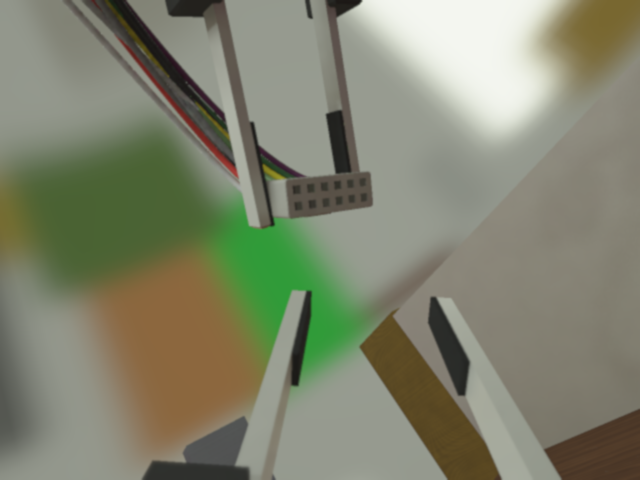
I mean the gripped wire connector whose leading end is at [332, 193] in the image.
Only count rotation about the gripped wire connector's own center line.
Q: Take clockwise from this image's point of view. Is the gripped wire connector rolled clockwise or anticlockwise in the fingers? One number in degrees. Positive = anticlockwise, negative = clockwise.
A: -6
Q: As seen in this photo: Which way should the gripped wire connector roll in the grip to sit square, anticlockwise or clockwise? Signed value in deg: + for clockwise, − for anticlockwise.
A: -6
